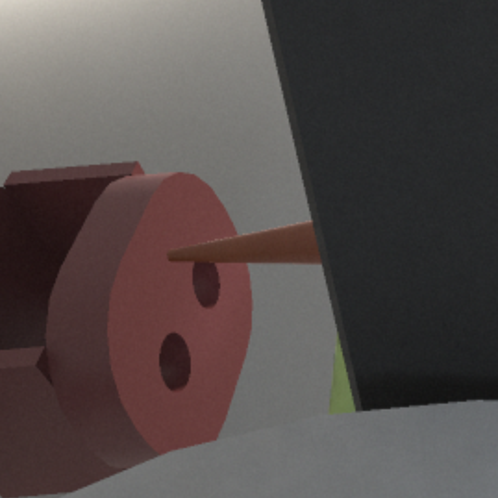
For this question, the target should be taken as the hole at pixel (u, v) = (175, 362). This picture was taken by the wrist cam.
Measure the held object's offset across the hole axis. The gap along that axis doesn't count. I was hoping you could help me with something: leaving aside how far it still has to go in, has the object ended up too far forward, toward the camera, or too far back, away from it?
forward
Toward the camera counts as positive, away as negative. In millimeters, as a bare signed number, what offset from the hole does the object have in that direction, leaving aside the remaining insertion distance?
10.7
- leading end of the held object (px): [170, 255]
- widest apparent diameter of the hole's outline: 60 px
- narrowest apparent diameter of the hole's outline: 31 px
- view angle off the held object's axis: 64°
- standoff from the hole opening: 0.0061 m
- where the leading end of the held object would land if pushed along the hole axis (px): [121, 259]
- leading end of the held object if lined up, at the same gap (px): [220, 358]
